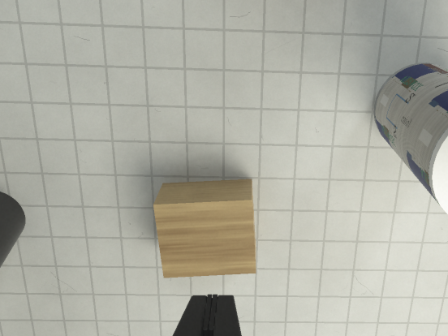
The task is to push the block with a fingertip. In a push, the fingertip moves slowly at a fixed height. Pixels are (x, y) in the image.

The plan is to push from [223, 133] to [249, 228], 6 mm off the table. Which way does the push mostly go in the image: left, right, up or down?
down

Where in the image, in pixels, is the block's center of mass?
[208, 227]

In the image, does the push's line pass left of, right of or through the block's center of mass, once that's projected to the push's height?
Right of it

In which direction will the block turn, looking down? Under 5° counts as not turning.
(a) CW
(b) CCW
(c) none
a
